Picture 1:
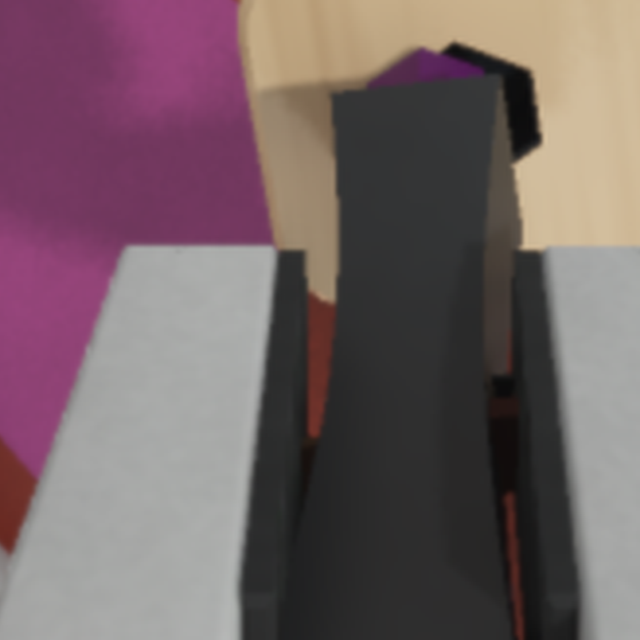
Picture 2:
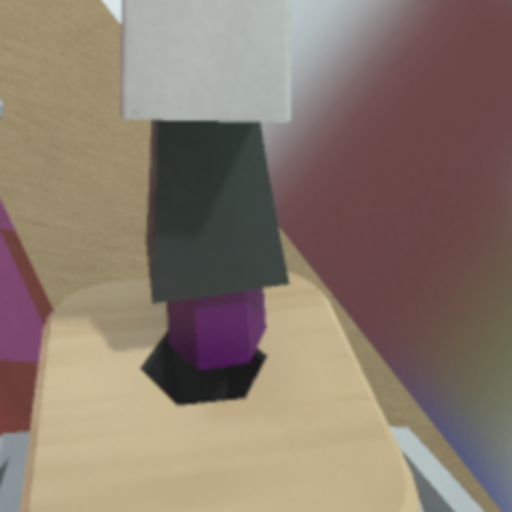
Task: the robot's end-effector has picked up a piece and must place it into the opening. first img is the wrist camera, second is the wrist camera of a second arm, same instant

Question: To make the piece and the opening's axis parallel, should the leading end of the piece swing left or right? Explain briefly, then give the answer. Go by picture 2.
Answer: Leading end at (218, 340)
10 mm back along its center line: (209, 209)
If it were straight, that would be at (215, 210)
The difference has a component of 5.8 px left
At about 12.14 px/mm, that's 5.8 / 12.14 = 0.5 mm
Its rear end leans asin(0.5 / 10) = 3° that way, so its leading end points right
So: Left
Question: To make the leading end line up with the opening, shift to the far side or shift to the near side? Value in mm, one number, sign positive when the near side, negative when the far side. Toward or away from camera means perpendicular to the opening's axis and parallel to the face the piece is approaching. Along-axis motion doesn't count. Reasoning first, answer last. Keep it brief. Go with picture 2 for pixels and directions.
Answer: Picture 2: leading end at (218, 340), opening at (204, 362)
Picture 1: leading end at (430, 102), opening at (465, 116)
Let g be the gap along the axis, d the offset away from picture 2's camera, and s the offset to the right in picture 2
s ≈ 1.2 mm
In picture 2 it looks 1.4 mm out along the axis: 0.85 g + 0.53 d = 1.4
In picture 1 it looks -2.1 mm across the axis (right is positive): -1.0 d + 0.01 s = -2.1
Solving: g = 0.3 mm, d = 2.1 mm
So: +2.1
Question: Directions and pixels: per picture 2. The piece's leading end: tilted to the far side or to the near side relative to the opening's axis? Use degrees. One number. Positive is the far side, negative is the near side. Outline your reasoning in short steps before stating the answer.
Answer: If it were straight, the piece would be seen about 59° from end-on
It's seen about 60° from end-on
Its rear end leans 60 - 59 = 1° to the far side, so its leading end points to the near side
So: -1
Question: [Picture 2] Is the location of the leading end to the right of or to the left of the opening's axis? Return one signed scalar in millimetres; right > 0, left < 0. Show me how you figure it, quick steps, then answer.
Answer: Leading end at (218, 340), opening at (204, 362)
Gap along the axis ≈ 0.3 mm
Pushed straight in, it lands at (218, 344)
Its miss has a component of 14.7 px right
Scale that way ≈ 12.56 px/mm
Offset = 14.7 / 12.56 = 1.2 mm
So: +1.2
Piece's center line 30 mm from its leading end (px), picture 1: (416, 493)
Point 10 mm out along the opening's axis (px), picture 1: (468, 215)
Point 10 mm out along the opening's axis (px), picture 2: (201, 227)
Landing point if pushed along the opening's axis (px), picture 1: (430, 99)
